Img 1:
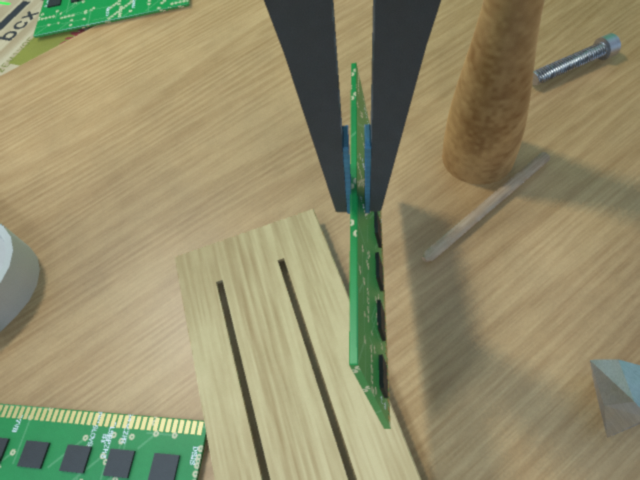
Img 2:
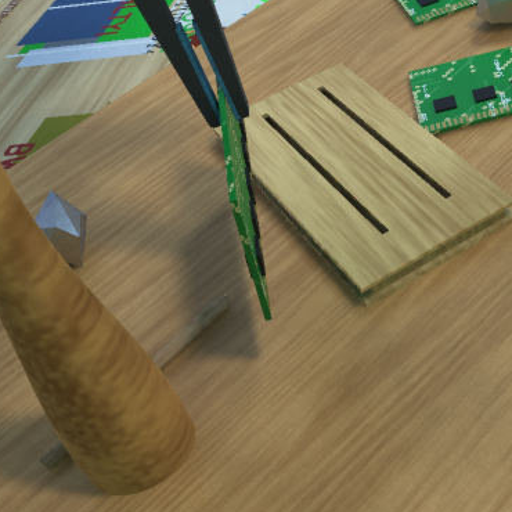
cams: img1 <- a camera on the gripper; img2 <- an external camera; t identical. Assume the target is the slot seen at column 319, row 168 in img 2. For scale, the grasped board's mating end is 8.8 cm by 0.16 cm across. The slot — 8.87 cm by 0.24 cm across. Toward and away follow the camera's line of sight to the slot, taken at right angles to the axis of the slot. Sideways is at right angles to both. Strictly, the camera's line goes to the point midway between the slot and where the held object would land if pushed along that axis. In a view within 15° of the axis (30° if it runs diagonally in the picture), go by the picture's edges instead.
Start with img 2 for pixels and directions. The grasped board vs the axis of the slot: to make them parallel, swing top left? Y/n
yes

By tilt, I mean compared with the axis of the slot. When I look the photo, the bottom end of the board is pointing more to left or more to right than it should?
left

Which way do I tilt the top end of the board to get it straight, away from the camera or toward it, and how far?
Away from the camera, 6.2 degrees

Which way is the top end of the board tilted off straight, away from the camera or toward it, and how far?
Toward the camera, 6.2 degrees

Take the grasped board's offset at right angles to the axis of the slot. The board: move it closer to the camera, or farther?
Farther

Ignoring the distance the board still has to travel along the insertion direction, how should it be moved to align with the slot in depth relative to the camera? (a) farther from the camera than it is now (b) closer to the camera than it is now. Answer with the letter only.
a

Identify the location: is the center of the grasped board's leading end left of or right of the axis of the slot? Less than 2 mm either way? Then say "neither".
left

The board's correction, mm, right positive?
22.3 mm

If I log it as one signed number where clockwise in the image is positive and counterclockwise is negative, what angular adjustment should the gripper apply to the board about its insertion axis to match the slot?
-19.6°

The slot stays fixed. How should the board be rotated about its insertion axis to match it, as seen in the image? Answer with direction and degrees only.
counterclockwise 19.6 degrees

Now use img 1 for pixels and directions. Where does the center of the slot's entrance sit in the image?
(321, 383)

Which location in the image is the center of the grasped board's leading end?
(381, 273)

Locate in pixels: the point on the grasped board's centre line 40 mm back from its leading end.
(355, 182)

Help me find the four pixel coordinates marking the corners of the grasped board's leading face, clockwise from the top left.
(374, 171), (379, 170), (390, 420), (383, 420)

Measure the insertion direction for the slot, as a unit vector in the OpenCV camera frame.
[0.13, 0.51, 0.85]

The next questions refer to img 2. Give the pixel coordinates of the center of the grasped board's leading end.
(253, 209)

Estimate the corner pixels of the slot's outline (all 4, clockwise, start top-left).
(262, 117), (268, 114), (386, 228), (379, 232)

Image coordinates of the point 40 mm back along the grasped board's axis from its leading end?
(221, 96)

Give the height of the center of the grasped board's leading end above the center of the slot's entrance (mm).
12.2 mm

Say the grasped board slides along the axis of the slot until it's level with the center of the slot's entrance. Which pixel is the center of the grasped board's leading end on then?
(267, 240)

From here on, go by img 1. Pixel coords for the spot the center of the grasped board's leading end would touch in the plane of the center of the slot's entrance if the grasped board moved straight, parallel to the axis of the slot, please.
(382, 290)

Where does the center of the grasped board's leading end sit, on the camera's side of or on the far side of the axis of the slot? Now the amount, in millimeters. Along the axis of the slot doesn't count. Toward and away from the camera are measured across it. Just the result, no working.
far side, 24.7 mm
